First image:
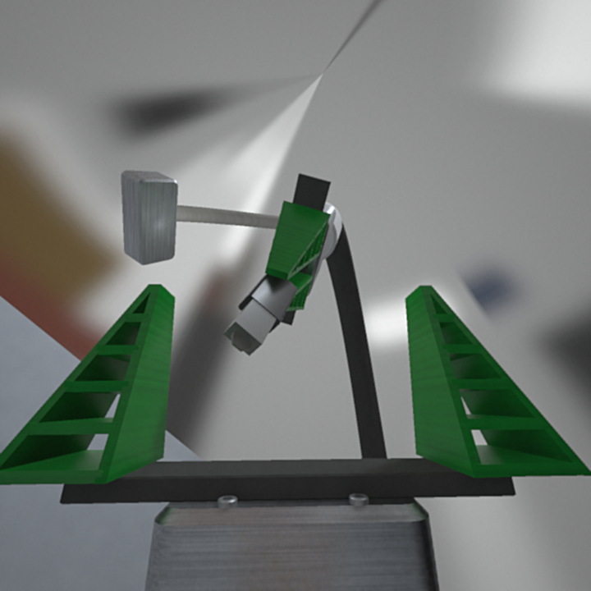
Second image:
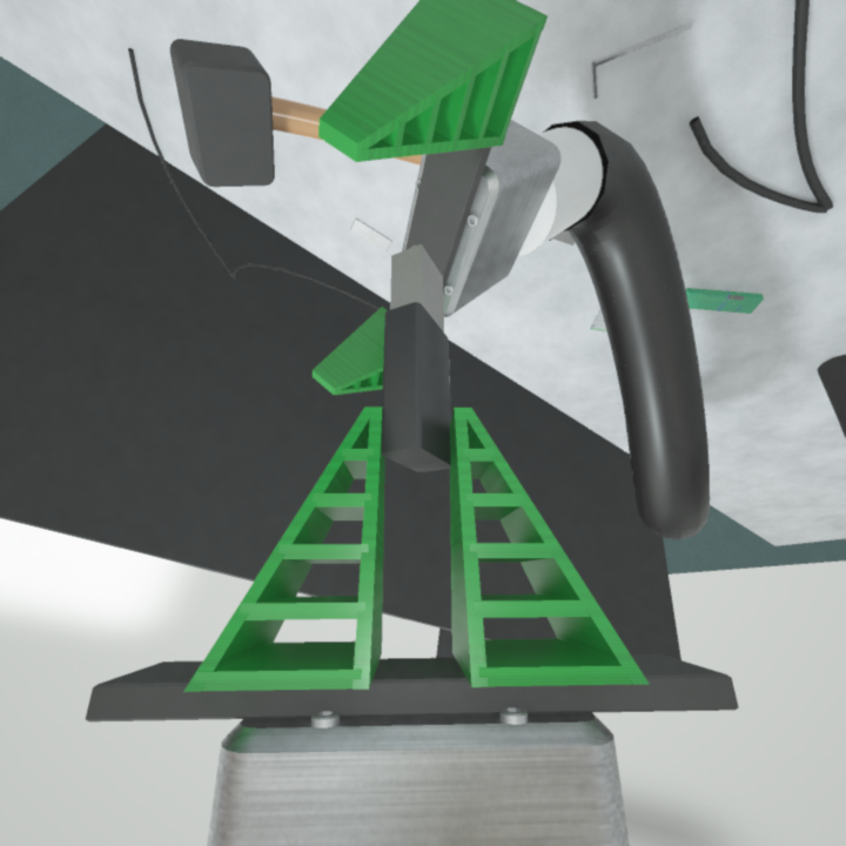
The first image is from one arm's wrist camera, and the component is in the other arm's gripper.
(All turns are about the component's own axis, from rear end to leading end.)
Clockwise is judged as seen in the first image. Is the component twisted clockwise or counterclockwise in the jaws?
clockwise
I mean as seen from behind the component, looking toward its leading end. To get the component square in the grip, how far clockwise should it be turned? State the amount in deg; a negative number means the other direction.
28
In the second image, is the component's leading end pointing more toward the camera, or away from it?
away
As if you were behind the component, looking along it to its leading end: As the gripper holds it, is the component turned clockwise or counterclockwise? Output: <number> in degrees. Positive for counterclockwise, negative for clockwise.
28
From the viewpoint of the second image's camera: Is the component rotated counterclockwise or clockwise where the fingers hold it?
counterclockwise
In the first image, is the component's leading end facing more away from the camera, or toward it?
toward
